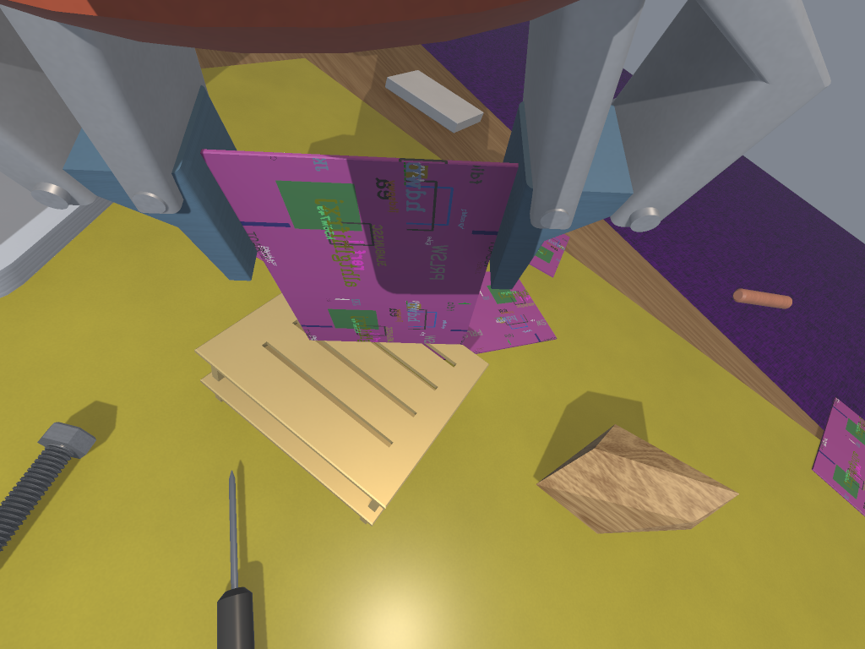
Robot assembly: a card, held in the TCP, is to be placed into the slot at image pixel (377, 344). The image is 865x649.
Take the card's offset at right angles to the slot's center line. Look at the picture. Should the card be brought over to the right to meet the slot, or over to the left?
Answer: left

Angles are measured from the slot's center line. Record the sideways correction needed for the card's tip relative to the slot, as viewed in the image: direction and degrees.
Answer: Left, 11°

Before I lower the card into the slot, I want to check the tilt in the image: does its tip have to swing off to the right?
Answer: No

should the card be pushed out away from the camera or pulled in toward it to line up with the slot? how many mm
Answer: pushed out away from the camera, 4 mm

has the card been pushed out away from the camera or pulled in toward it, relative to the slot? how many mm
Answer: pulled in toward the camera, 4 mm

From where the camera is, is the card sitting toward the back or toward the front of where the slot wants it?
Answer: front

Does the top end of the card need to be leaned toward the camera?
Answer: No

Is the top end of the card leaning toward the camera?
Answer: Yes

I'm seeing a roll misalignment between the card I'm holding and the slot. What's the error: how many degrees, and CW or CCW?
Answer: 35° CCW
